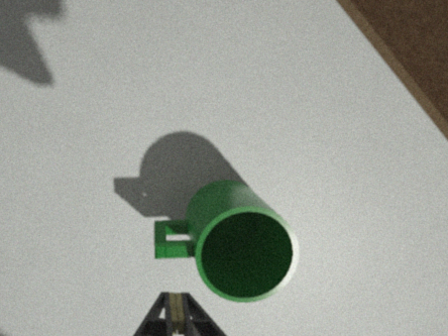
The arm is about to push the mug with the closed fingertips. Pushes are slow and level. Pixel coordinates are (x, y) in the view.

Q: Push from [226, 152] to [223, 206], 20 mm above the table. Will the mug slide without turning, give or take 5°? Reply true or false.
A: true
